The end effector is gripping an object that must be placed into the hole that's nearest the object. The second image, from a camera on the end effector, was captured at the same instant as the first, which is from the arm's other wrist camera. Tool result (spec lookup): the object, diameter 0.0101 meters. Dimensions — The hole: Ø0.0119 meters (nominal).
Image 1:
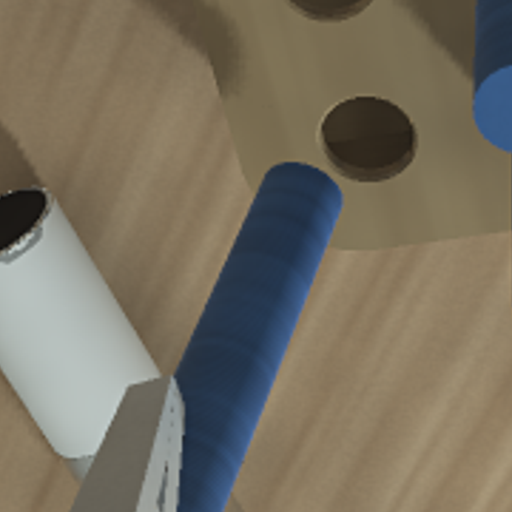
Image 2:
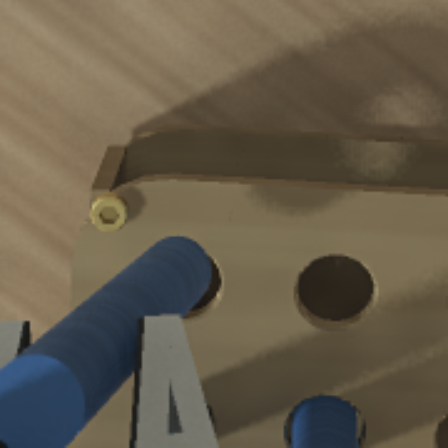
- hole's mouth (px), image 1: [367, 139]
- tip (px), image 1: [302, 192]
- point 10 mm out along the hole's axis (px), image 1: [360, 184]
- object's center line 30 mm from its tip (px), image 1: [216, 397]
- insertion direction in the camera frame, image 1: [0.01, -0.41, 0.91]
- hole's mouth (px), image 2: [181, 283]
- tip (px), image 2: [177, 271]
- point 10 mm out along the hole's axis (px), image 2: [174, 317]
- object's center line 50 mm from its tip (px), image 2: [61, 381]
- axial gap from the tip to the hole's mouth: 9.9 mm
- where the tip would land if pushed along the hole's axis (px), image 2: [183, 240]
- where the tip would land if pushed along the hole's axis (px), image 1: [311, 147]

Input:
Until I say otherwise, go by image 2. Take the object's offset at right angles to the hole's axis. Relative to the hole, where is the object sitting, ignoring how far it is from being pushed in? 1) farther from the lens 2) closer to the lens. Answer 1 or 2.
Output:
2

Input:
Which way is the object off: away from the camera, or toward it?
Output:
toward

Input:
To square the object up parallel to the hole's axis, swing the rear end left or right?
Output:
right

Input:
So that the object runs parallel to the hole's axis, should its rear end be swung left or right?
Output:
right

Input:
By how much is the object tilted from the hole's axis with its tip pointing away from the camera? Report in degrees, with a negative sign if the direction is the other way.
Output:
+12

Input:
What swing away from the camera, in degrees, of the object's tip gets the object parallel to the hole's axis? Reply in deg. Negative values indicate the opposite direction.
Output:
-12

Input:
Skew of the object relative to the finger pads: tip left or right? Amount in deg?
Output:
right, 13 degrees

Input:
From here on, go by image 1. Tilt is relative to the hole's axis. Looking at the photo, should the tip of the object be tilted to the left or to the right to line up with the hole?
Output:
To the left.
